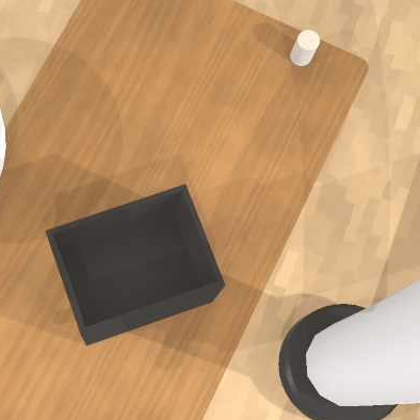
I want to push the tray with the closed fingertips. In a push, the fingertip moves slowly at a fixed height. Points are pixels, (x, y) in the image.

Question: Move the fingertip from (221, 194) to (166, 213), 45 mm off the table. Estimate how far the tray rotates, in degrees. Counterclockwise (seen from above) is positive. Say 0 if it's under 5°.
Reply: 10

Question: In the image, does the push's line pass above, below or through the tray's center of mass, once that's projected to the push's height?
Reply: Above it

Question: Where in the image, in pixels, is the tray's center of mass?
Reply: (133, 270)
